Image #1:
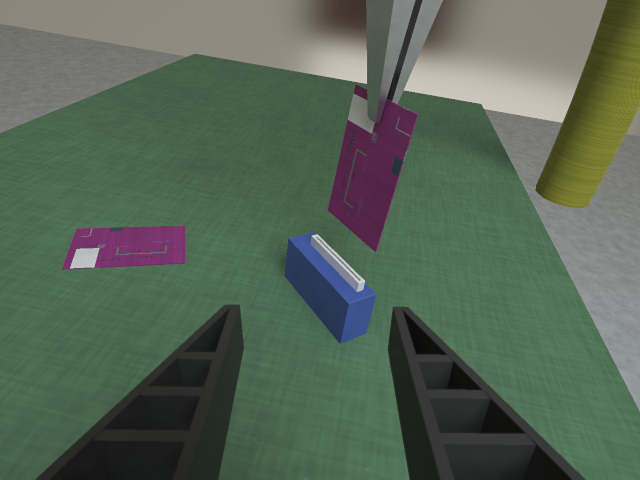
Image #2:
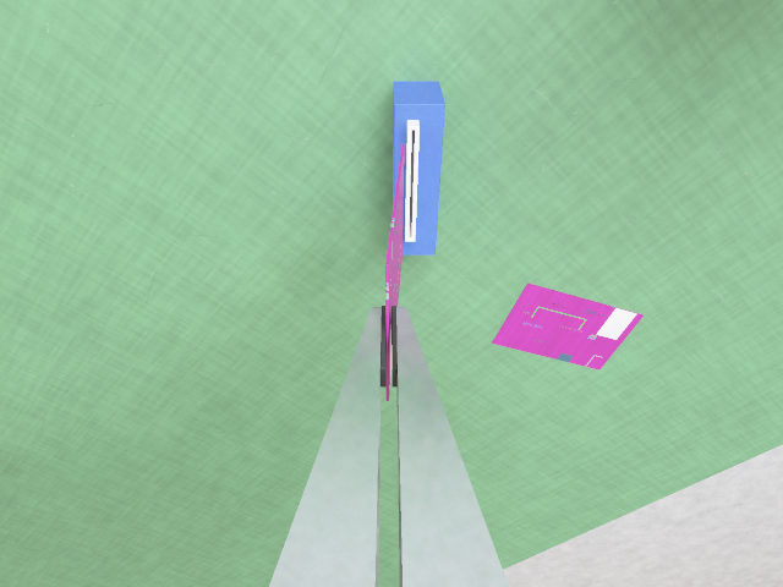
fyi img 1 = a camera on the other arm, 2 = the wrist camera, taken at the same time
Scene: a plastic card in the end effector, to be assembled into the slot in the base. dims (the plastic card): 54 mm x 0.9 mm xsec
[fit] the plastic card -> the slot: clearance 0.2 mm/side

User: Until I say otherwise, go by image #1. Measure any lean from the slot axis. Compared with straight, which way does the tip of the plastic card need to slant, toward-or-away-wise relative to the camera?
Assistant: Away from the camera
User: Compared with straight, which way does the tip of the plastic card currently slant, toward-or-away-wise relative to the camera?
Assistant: Toward the camera
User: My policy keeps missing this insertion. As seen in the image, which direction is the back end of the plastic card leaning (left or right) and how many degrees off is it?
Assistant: Right, 3 degrees
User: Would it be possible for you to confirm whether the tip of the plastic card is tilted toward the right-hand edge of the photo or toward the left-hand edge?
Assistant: It is tilted toward the left-hand edge.
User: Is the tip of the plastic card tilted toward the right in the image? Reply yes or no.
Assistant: no
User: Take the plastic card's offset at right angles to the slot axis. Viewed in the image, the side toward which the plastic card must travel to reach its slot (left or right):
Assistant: Left
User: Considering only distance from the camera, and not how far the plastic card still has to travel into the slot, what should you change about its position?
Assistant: Move it closer to the camera
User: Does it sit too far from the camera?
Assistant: Yes.
